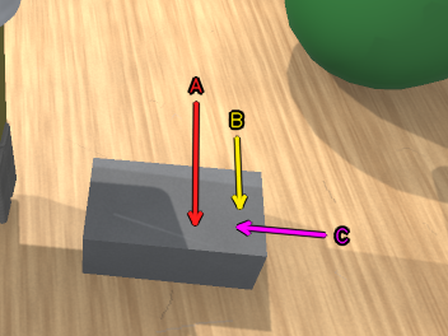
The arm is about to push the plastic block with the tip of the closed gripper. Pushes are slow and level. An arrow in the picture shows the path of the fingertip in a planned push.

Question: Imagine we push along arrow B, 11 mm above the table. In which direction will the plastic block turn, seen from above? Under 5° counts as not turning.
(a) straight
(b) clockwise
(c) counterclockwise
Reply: b

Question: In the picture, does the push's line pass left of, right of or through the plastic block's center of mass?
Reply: Right of it

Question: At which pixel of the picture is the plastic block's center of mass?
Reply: [171, 222]

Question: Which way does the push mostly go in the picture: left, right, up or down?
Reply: down

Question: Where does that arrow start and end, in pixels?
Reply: From [237, 138] to [239, 207]
